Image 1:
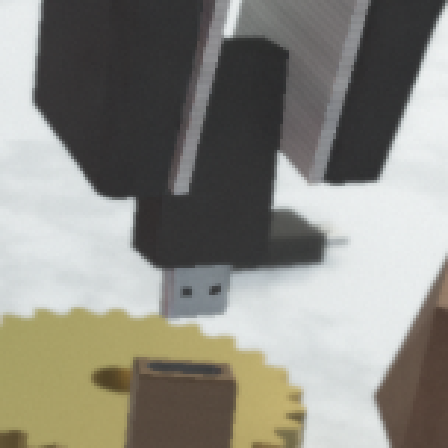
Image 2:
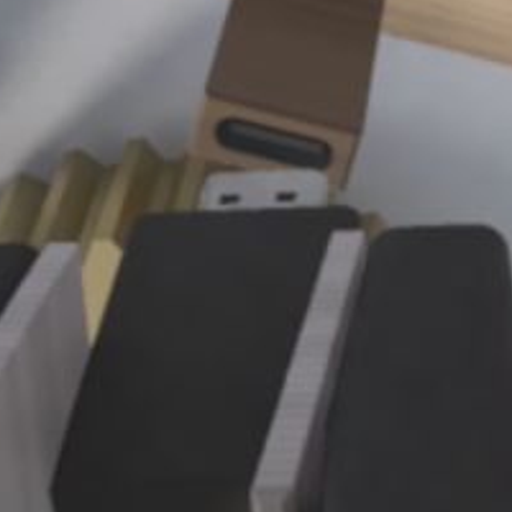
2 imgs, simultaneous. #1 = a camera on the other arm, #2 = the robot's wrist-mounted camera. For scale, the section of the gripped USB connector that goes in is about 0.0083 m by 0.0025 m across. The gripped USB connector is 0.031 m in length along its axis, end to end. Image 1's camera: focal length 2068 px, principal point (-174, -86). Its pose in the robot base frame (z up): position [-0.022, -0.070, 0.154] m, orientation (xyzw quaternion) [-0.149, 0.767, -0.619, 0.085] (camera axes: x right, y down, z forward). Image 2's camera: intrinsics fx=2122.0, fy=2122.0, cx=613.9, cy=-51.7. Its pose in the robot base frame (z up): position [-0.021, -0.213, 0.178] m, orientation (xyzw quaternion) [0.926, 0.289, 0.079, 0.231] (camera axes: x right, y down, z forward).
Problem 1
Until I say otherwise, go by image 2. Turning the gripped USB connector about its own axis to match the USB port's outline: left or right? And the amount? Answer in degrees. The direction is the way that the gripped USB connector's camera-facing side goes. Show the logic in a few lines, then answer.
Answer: Across its leading end, its midline runs from (205, 187) to (328, 182)
Matched to the USB port, that would run from (206, 169) to (327, 200)
So it's rolled about 20° left
=> 20° right
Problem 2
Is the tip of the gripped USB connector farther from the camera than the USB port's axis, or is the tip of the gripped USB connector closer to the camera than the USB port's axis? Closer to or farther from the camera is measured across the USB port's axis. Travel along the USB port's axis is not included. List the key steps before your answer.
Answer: Image 2: leading end at (266, 184), USB port at (274, 144)
Image 1: leading end at (192, 314), USB port at (184, 368)
Let g be the gap along the axis, d the offset away from image 2's camera, and s the offset to the right in image 2
s ≈ 0.1 mm
In image 2 it looks 2.7 mm out along the axis: 0.57 g + 0.82 d = 2.7
In image 1 it looks 6.1 mm out along the axis: 0.91 g + 0.4 d - 0.09 s = 6.1
Solving: g = 7.6 mm, d = -2.0 mm
=> closer
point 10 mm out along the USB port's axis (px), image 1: (192, 286)
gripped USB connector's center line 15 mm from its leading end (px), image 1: (205, 188)
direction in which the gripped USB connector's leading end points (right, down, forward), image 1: [-0.05, 0.97, 0.22]
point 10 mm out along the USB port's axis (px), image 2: (254, 229)
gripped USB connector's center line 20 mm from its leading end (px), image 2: (221, 382)
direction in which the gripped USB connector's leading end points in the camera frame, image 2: [-0.01, -0.48, 0.88]
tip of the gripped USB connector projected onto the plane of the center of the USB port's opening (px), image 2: (281, 122)
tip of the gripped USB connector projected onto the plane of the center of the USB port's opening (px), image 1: (186, 375)
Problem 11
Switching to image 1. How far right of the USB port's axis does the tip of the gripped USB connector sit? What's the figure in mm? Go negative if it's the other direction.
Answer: 0.3
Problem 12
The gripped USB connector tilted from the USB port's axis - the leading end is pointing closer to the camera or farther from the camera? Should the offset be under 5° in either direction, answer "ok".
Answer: ok
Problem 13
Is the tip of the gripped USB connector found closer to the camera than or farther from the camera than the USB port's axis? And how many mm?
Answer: 1.9 mm closer
